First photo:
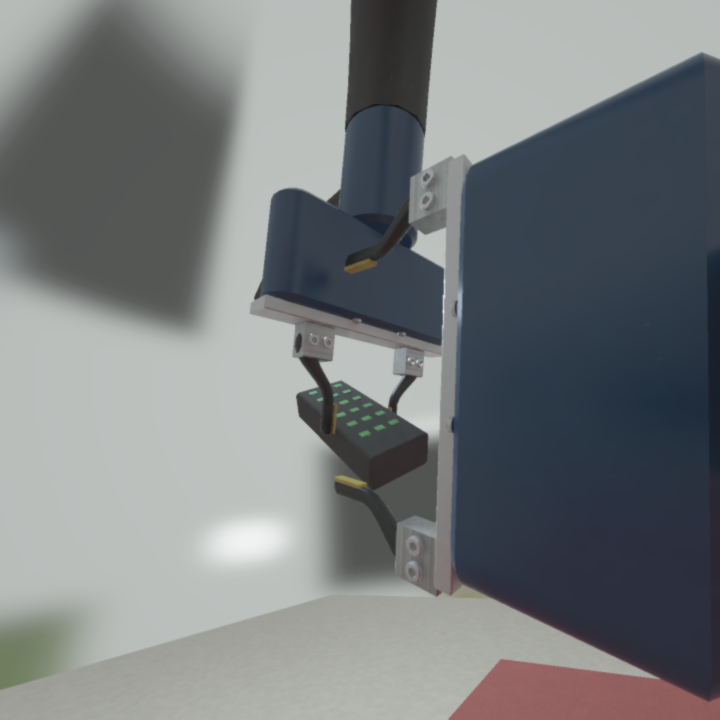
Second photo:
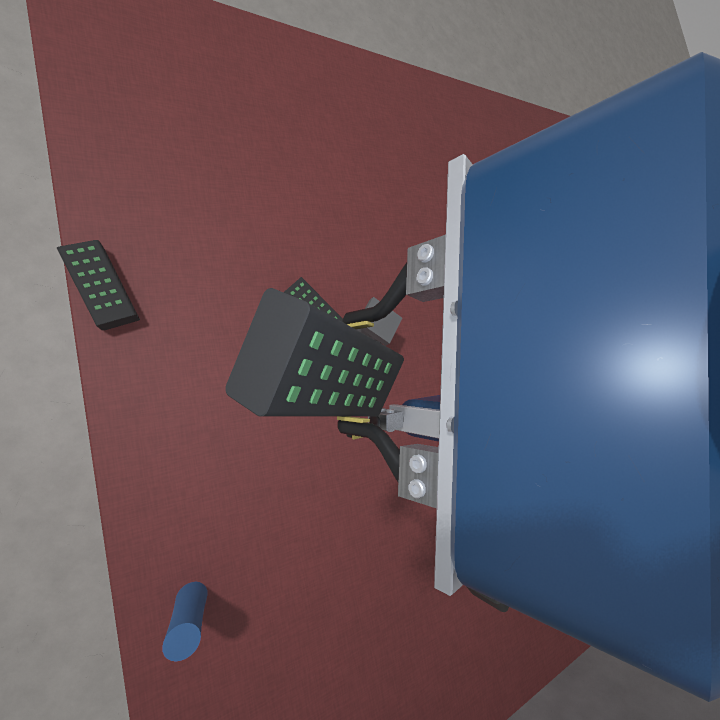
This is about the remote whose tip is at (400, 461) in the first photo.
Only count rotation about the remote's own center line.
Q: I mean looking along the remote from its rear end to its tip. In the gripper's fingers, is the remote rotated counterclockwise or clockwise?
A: clockwise
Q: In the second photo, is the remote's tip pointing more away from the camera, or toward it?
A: away
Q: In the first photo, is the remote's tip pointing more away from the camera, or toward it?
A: toward
